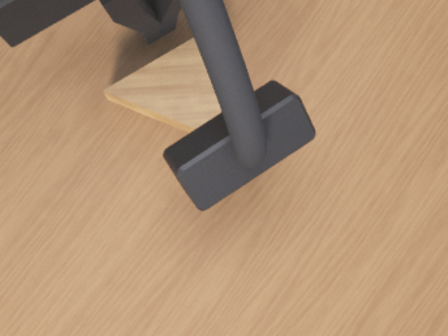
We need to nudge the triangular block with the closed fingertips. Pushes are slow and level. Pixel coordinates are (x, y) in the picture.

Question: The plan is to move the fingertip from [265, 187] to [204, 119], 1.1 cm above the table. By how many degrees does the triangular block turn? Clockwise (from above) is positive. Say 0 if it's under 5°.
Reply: 0
